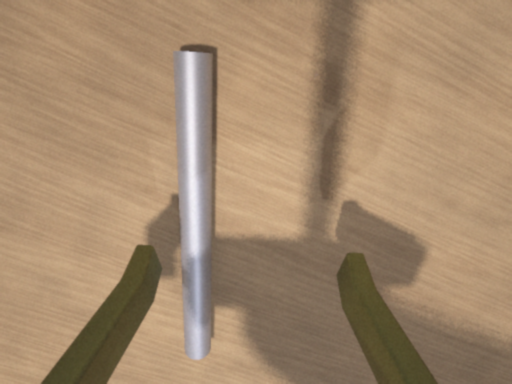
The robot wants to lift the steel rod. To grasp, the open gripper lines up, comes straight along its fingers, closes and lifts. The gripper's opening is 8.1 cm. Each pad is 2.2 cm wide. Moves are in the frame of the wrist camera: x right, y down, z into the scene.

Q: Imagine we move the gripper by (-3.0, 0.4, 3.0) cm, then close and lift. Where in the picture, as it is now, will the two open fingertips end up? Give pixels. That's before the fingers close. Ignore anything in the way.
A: (120, 253) and (270, 258)

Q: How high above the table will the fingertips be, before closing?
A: 1.0 cm

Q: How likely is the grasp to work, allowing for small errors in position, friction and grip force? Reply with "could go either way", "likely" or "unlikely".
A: likely
